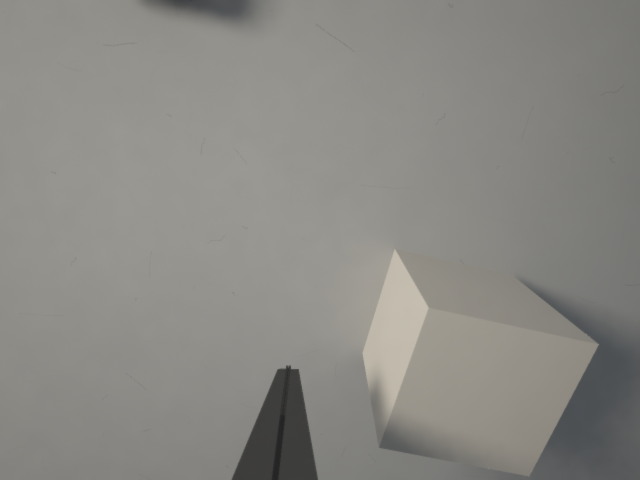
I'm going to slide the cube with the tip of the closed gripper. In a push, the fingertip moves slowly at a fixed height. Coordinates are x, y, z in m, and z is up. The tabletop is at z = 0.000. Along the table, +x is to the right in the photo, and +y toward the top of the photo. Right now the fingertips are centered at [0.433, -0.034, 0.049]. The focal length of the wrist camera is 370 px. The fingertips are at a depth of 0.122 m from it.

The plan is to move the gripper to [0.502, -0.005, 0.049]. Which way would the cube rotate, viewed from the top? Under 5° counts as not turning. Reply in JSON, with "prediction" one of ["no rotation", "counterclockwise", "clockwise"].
{"prediction": "clockwise"}

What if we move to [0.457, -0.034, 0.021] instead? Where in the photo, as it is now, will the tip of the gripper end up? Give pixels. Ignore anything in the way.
[354, 337]

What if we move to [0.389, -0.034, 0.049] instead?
[154, 383]
